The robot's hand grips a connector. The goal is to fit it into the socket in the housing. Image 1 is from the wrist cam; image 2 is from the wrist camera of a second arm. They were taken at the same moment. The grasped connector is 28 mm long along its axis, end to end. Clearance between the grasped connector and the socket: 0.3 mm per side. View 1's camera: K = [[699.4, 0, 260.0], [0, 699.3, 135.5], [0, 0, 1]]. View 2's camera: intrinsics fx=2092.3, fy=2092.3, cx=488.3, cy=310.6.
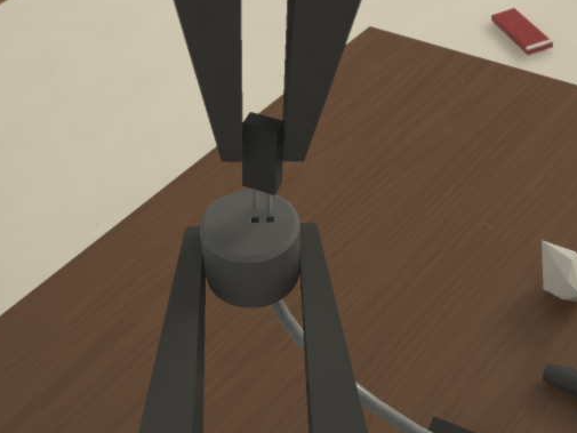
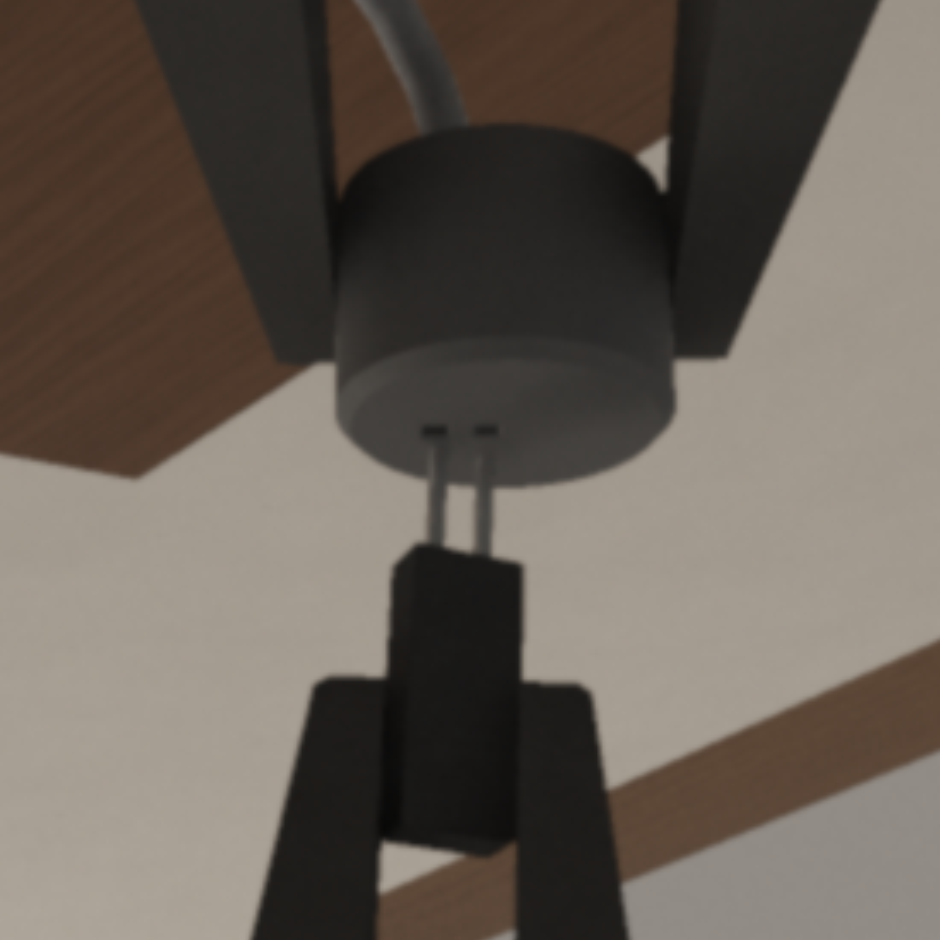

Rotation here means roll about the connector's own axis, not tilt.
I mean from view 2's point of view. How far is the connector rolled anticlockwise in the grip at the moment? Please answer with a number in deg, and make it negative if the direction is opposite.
-23.2

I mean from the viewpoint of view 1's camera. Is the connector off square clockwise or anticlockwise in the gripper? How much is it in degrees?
Clockwise, 23.2°

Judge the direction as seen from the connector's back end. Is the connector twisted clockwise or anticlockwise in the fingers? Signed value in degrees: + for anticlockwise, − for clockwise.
-23.2
